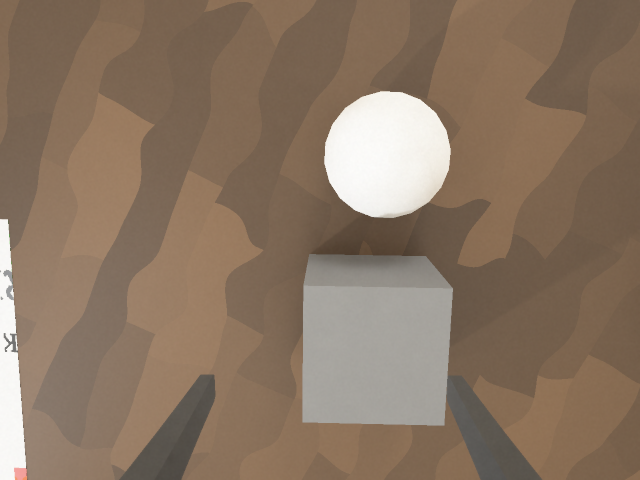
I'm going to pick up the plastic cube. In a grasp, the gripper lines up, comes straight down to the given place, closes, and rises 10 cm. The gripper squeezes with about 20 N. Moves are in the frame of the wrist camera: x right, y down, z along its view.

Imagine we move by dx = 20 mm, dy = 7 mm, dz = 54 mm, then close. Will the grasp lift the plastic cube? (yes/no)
yes

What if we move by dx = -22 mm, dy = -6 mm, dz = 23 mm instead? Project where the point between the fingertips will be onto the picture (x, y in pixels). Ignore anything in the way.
(265, 349)

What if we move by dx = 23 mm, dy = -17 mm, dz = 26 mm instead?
(394, 317)

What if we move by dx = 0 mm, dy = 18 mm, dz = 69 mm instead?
(327, 383)

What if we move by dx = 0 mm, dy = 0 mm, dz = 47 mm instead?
(328, 352)

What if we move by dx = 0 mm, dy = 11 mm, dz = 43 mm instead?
(327, 382)

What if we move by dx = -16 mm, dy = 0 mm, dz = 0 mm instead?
(276, 385)

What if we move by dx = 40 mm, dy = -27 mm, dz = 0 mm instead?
(461, 295)

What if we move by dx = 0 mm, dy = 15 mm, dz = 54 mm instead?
(327, 385)
